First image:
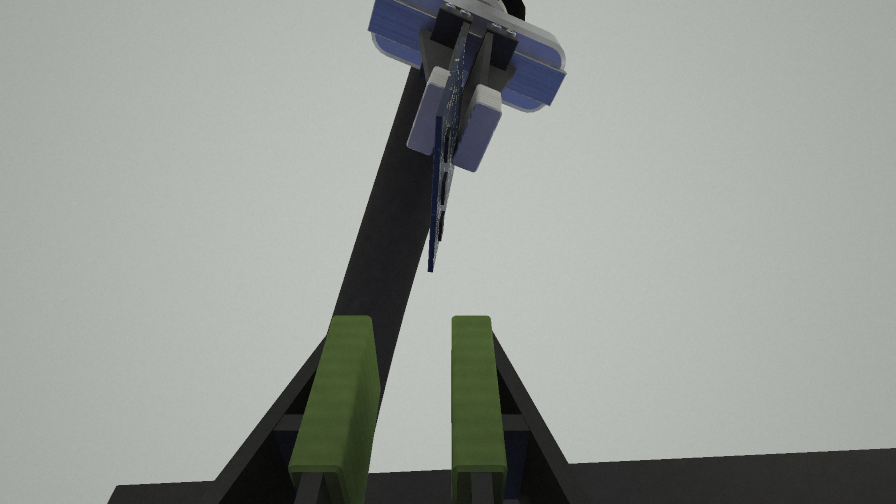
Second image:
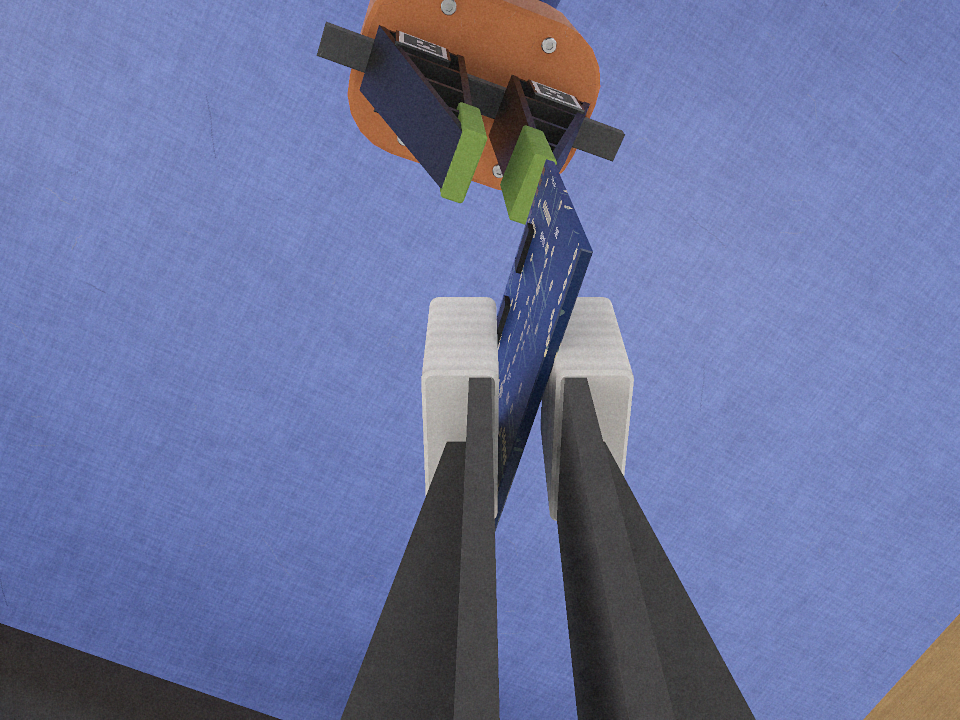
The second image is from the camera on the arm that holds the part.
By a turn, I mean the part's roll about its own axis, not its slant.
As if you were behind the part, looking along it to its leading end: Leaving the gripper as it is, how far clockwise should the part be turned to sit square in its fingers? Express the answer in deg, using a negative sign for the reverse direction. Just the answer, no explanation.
-16
